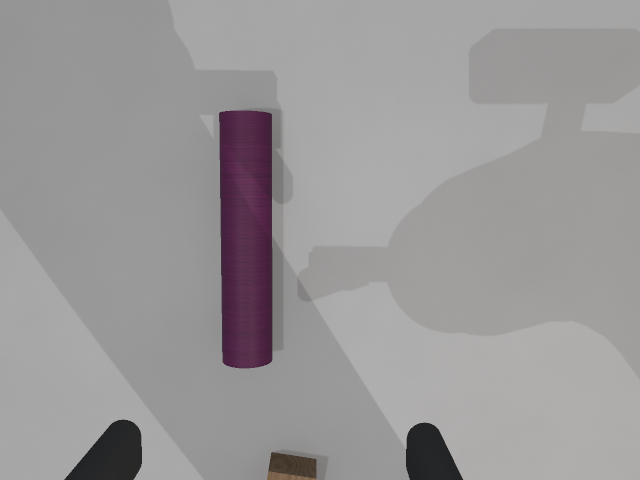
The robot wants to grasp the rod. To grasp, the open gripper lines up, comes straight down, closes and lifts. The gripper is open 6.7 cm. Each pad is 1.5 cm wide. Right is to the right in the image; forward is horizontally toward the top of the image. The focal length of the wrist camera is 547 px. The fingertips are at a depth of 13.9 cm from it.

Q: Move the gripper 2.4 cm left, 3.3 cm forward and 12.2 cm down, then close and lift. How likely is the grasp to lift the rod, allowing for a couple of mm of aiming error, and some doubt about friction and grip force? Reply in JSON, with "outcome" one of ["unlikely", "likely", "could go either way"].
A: {"outcome": "likely"}

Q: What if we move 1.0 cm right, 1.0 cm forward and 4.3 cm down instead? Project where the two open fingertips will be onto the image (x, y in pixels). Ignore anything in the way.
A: (214, 354) and (416, 356)

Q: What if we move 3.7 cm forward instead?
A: (137, 306) and (408, 309)
